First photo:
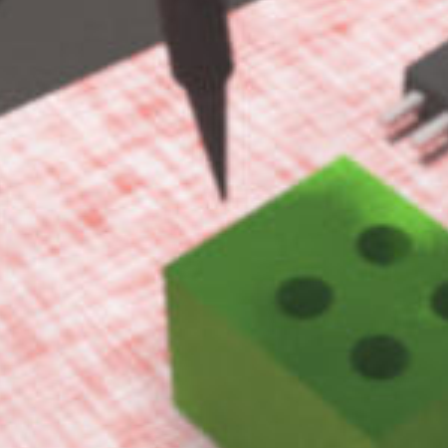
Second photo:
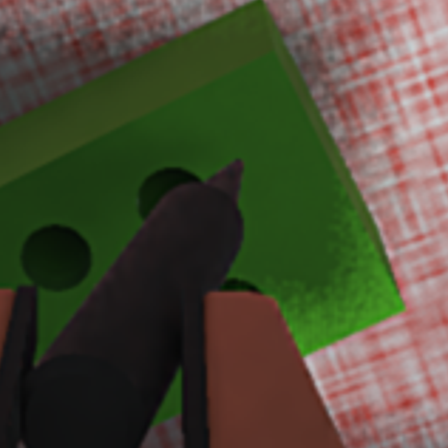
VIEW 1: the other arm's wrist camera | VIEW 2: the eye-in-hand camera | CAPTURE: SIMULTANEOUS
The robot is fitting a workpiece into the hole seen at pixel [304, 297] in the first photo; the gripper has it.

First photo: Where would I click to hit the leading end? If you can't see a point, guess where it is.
(224, 199)
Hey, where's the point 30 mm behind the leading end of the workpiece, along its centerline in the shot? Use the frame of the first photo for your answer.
(201, 61)
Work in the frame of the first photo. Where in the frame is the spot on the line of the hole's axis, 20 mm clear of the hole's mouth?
(301, 194)
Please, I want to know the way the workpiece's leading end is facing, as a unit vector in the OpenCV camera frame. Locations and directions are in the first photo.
[0.04, 0.63, 0.78]
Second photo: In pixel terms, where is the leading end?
(238, 164)
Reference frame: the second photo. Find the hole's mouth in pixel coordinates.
(172, 201)
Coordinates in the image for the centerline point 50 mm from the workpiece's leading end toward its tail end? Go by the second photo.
(157, 292)
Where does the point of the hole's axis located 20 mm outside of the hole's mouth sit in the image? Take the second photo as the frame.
(172, 262)
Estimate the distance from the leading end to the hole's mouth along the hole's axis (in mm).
15 mm
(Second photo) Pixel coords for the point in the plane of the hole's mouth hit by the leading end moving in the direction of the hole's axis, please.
(233, 125)
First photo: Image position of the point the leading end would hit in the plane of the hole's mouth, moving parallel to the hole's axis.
(228, 276)
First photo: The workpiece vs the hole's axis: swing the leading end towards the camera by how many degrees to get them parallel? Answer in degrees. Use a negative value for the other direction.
10
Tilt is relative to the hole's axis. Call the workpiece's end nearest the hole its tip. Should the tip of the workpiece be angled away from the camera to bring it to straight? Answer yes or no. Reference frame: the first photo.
no
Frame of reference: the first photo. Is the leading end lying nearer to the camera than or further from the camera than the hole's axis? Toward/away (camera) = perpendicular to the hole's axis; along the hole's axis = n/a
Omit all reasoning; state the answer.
Further
